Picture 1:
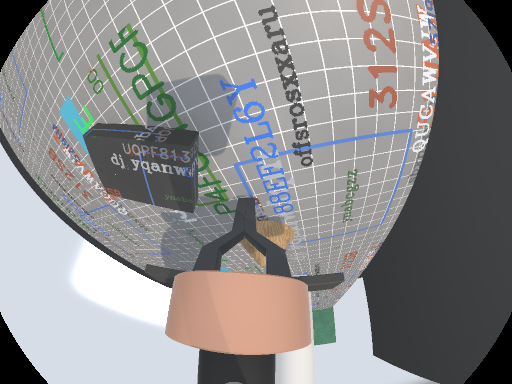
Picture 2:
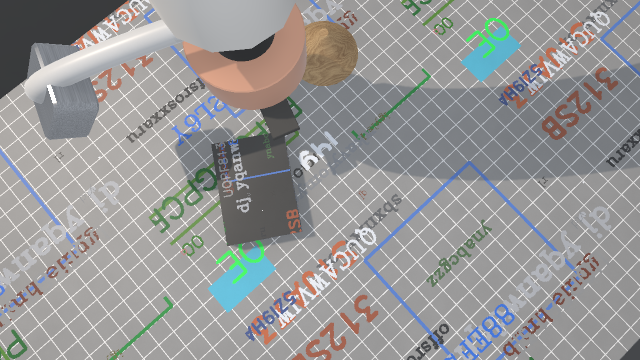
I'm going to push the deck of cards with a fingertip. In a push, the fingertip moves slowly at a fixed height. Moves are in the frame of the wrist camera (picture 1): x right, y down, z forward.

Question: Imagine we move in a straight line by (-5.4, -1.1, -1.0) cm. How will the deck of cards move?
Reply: It slides, and turns clockwise by about 10° (seen from above).
